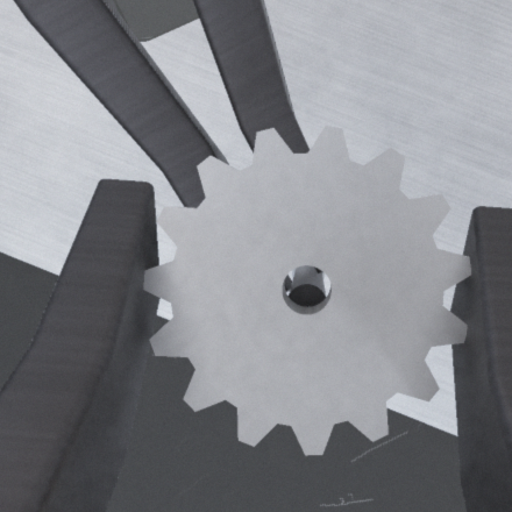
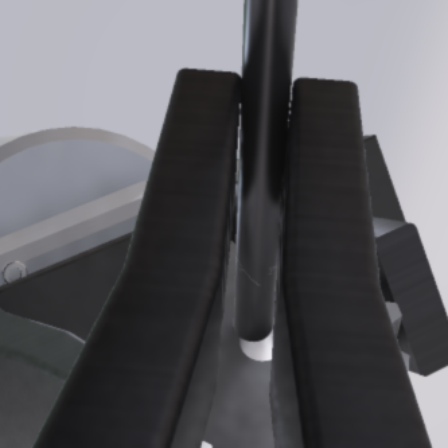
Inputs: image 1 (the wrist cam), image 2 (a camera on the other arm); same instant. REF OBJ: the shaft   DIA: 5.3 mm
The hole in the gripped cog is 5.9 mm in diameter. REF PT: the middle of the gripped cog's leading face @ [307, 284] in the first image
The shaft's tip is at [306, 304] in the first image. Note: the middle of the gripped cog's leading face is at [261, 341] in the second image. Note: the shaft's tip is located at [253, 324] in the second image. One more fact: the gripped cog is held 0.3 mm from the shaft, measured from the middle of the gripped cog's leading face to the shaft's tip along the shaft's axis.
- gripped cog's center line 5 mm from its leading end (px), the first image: [307, 287]
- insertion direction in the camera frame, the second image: [0.02, -0.67, -0.74]
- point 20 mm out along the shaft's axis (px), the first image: [306, 321]
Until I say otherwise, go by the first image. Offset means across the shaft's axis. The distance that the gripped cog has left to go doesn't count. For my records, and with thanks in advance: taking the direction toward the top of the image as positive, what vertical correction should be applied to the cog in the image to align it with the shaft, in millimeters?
-3 mm
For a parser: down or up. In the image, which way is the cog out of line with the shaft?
up
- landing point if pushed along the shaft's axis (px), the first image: [307, 283]
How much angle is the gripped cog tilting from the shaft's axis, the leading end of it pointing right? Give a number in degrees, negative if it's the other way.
0
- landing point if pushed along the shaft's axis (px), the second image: [261, 340]
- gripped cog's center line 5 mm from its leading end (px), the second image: [260, 360]
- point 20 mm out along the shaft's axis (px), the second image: [249, 397]
